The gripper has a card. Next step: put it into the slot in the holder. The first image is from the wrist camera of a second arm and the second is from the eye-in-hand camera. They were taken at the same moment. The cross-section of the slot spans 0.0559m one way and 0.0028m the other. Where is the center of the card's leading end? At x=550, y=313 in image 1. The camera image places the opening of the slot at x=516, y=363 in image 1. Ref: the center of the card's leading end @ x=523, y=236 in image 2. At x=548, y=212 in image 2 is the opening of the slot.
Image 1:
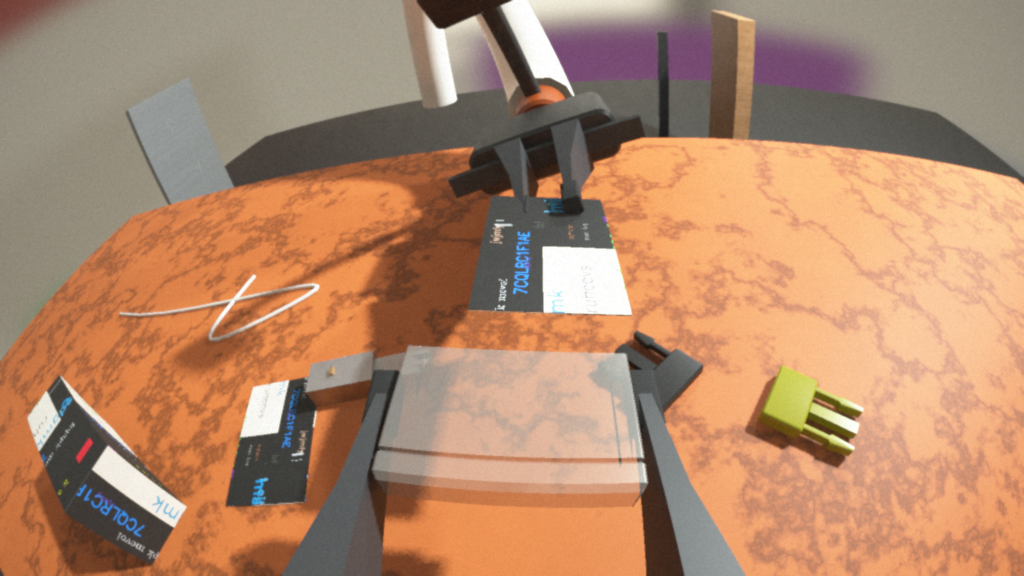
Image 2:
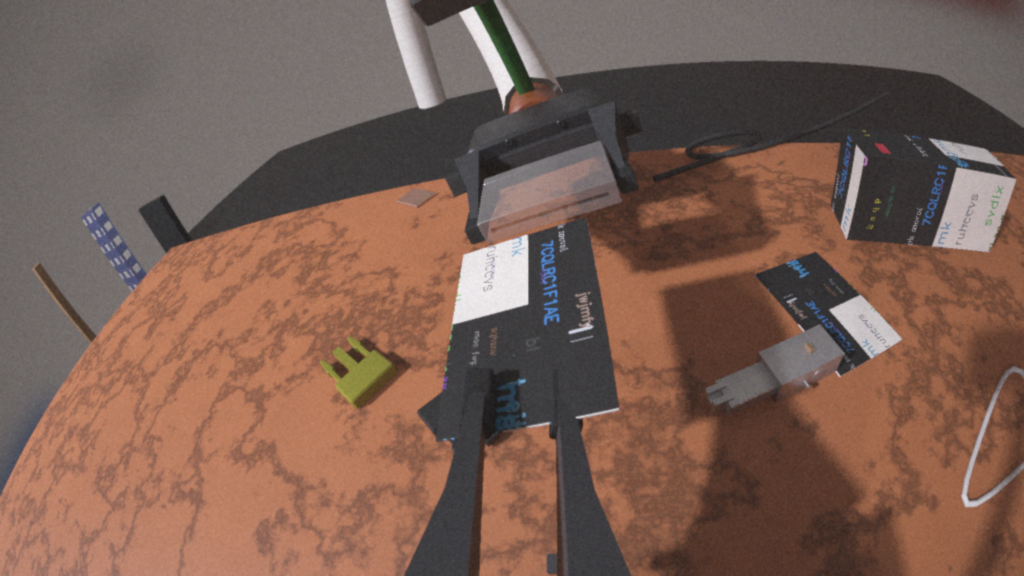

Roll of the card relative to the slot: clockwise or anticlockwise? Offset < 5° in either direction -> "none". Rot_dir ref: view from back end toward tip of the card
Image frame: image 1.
none
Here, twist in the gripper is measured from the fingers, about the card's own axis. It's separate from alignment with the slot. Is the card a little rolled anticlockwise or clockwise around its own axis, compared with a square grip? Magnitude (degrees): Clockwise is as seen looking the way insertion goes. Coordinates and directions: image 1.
anticlockwise, 22°
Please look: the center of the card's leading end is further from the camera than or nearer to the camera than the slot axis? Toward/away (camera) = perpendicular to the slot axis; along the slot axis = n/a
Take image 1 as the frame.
nearer
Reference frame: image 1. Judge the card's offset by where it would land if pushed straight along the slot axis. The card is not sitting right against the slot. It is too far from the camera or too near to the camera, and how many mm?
Too near to the camera, by 4.2 mm.
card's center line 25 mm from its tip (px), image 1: x=549, y=268
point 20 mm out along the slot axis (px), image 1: x=518, y=319
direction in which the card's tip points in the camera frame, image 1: [-0.05, 0.62, -0.78]
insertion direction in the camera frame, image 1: [-0.05, 0.62, -0.78]
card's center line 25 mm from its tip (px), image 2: x=522, y=277
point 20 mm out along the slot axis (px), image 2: x=550, y=239
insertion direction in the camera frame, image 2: [0.02, -0.69, 0.72]
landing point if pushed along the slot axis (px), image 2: x=523, y=212
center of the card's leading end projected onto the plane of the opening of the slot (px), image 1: x=551, y=354
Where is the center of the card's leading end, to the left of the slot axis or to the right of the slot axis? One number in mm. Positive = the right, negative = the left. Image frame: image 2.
-11.3
